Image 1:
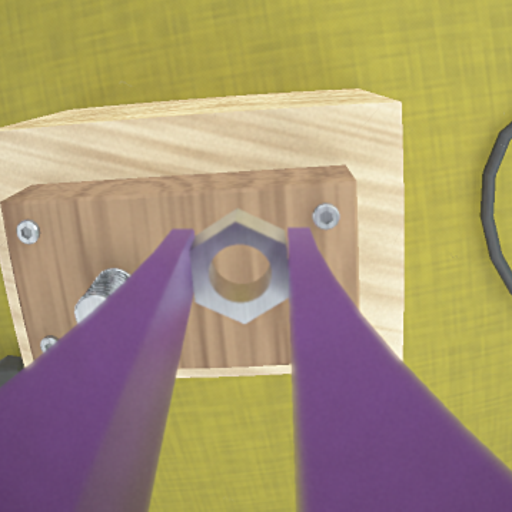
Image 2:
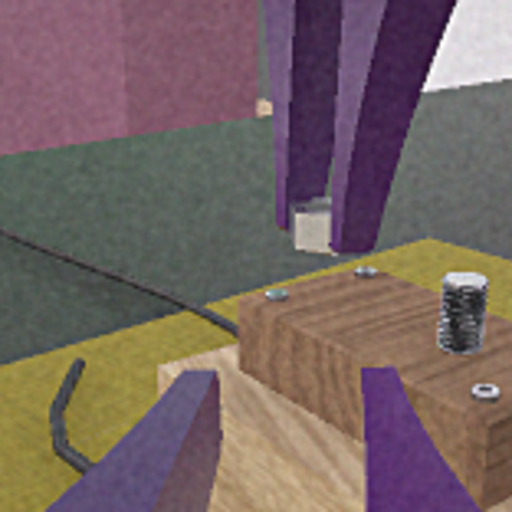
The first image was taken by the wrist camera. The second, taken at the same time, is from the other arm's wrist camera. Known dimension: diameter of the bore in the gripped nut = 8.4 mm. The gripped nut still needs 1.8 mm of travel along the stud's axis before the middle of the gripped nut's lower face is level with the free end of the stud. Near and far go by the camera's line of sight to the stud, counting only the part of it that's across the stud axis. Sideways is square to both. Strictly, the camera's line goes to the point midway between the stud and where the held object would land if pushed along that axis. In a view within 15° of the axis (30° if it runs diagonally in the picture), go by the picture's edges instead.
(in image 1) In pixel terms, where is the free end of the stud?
(96, 317)
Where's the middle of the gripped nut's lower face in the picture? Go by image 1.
(241, 257)
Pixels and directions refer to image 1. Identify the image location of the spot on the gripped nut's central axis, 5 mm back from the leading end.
(240, 269)
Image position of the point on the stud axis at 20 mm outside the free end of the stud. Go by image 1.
(53, 383)
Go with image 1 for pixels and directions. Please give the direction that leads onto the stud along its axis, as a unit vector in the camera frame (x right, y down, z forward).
[-0.01, -0.19, 0.98]
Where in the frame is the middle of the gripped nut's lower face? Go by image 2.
(328, 243)
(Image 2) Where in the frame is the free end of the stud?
(465, 278)
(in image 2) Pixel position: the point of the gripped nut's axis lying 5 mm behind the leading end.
(329, 216)
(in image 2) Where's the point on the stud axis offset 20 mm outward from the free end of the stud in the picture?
(475, 161)
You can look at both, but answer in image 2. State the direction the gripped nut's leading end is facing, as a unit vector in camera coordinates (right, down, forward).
[-0.02, 0.95, 0.31]
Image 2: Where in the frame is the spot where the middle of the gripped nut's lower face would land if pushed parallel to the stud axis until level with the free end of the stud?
(328, 253)
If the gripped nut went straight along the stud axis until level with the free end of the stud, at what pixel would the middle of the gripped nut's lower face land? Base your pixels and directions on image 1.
(242, 253)
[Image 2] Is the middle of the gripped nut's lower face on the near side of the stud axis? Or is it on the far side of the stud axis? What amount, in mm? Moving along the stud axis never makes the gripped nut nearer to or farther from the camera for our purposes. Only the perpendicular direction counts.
far side, 10.1 mm
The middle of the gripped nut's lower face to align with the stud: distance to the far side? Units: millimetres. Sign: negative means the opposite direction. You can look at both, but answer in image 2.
-10.1
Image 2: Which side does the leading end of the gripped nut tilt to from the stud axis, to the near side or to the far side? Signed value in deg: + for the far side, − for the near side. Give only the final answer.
-1.1
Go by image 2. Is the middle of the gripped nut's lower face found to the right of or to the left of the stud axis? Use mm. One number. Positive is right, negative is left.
-24.0
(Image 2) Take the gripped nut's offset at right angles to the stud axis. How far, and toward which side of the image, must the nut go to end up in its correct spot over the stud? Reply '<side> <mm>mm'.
right 24.0mm
